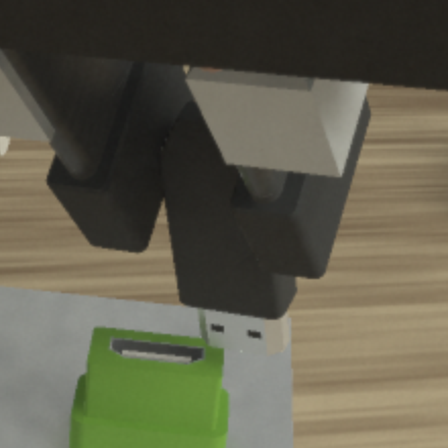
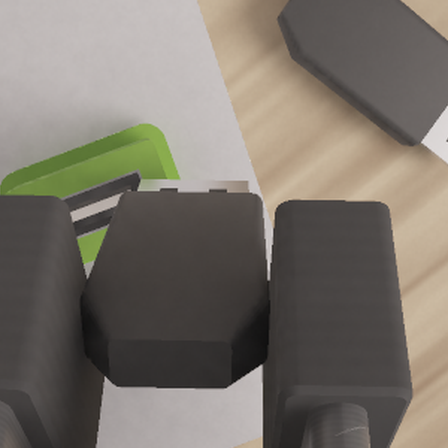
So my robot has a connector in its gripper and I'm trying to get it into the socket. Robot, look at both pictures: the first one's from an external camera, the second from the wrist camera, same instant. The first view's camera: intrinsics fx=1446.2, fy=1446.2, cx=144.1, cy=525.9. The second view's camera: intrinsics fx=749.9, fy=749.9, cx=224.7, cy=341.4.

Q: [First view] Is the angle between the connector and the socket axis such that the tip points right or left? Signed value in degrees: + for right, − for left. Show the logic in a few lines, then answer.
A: Tip at (243, 343)
30 mm back along its center line: (224, 182)
If it were straight, that would be at (269, 163)
The difference has a component of 42.2 px left
At about 6.94 px/mm, that's 42.2 / 6.94 = 6.1 mm
Its back end leans asin(6.1 / 30) = 12° that way, so its tip points right
So: +12
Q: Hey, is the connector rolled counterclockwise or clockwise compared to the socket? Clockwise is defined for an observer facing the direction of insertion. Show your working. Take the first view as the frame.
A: Across its tip, its midline runs from (202, 336) to (285, 350)
Matched to the socket, that would run from (199, 346) to (287, 340)
So it's rolled about 20° clockwise
So: Clockwise
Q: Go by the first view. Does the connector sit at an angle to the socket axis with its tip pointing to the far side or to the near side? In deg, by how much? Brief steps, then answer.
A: If it were straight, the connector would be seen about 61° from end-on
It's seen about 50° from end-on
Its back end leans 61 - 50 = 11° to the near side, so its tip points to the far side
So: Far side, 11°
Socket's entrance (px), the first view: (157, 351)
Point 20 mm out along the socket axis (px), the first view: (168, 238)
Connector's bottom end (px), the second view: (195, 195)
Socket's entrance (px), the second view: (93, 209)
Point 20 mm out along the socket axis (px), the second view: (85, 231)
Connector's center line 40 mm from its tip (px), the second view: (171, 357)
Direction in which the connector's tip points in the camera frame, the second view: [0.02, -0.52, 0.86]
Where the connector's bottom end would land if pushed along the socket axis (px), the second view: (192, 192)
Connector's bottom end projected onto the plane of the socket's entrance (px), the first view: (239, 368)
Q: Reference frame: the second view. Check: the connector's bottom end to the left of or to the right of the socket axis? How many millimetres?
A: Right, 13.5 mm
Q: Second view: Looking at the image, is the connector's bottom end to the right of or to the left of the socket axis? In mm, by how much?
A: Right, 13.5 mm
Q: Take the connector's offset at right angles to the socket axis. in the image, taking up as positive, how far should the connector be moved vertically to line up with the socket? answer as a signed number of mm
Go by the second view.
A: -2.1 mm
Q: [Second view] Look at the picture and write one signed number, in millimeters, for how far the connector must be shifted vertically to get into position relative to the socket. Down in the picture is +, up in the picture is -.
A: +2.1 mm
